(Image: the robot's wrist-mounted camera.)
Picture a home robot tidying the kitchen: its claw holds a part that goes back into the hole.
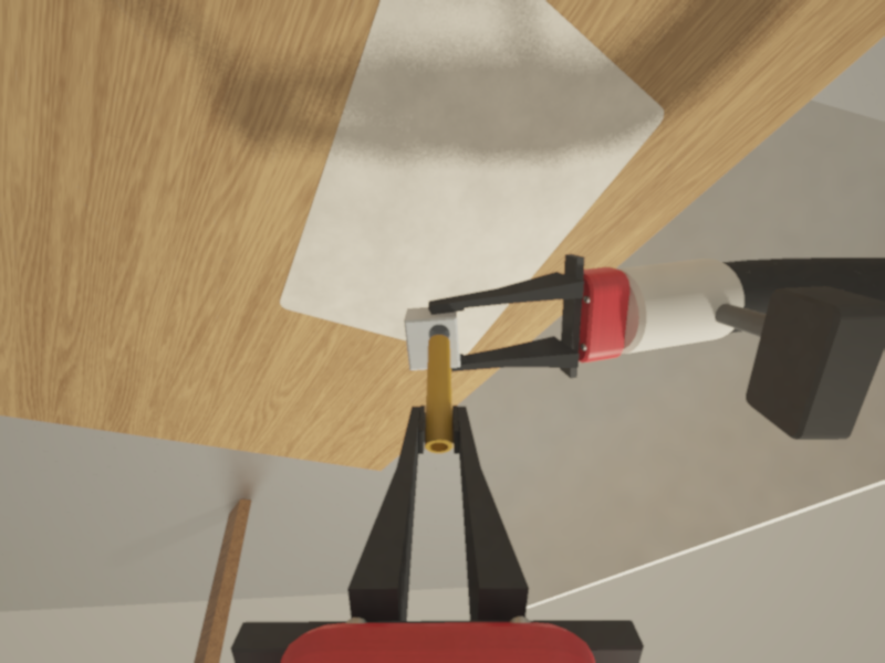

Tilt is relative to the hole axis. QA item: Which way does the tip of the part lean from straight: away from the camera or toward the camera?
The tip leans 24° toward the camera.
